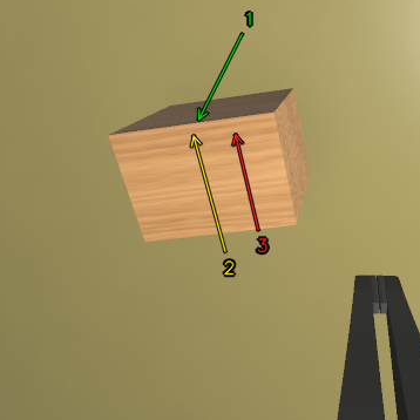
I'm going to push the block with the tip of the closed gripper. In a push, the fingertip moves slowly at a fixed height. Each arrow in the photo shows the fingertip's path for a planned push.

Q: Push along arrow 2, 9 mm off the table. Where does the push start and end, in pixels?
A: From [225, 251] to [193, 136]

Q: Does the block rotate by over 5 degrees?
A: Yes.
